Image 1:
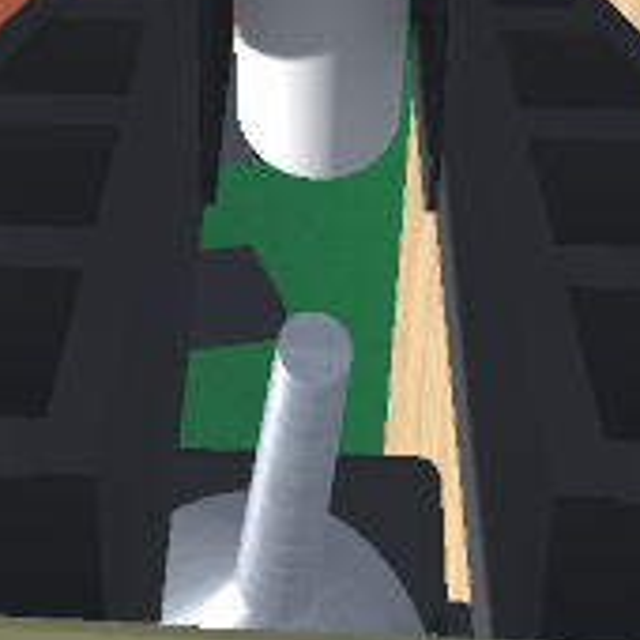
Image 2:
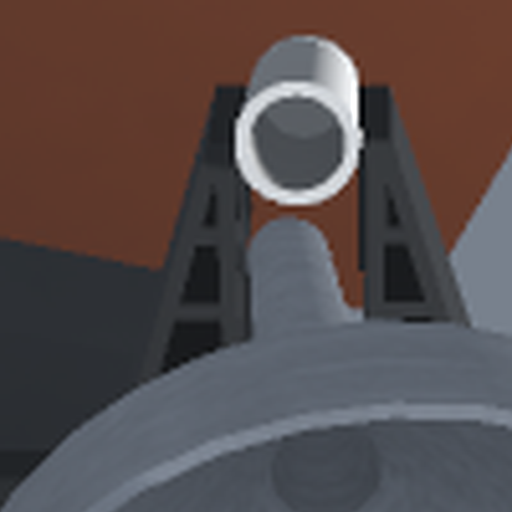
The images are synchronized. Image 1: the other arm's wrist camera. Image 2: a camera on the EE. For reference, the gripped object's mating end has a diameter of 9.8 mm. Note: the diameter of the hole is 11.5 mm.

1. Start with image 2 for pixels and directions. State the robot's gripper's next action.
Swing the gripped object's tail end 5 deg to the left and 5 deg toward the top of the picture, pivoting on its tip. Move the gripped object 3.9 mm toward the top of the picture. Then guide it straight in.
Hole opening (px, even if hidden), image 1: (319, 104)
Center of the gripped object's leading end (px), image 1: (314, 347)
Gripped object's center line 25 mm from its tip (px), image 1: (291, 482)
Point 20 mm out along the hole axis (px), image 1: (316, 230)
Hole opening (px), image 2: (297, 143)
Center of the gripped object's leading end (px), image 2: (288, 255)
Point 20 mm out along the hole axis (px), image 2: (292, 182)
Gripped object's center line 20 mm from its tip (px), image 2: (302, 335)
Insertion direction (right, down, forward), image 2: [-0.01, -0.27, 0.96]
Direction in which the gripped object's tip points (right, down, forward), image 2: [-0.10, -0.35, 0.93]
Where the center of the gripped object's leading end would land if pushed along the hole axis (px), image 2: (298, 176)
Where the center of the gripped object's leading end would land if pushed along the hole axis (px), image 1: (318, 143)

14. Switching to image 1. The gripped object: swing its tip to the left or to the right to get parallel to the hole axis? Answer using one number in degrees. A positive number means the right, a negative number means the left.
-5

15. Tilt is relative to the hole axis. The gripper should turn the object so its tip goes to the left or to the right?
So the tip goes to the left.
